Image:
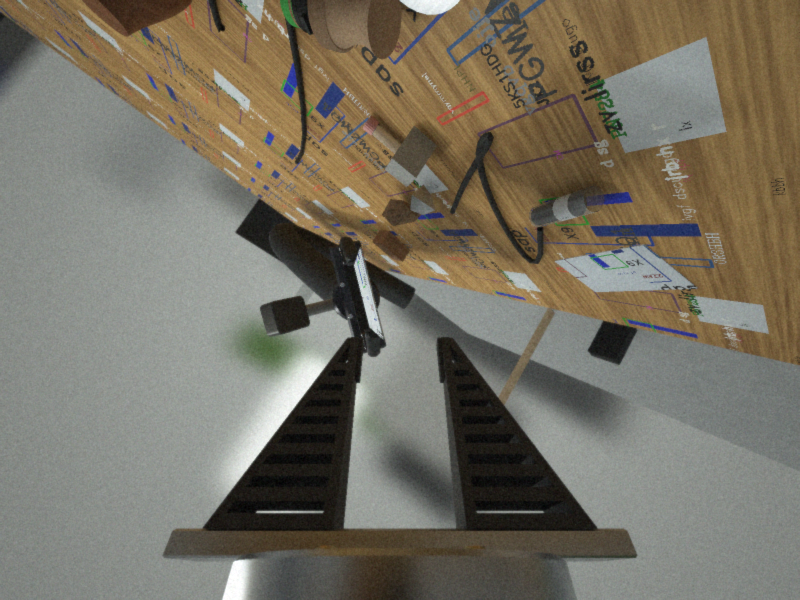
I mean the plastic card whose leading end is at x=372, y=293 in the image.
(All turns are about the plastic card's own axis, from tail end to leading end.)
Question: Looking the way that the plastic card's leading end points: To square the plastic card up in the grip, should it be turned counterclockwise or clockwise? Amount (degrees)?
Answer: 0°
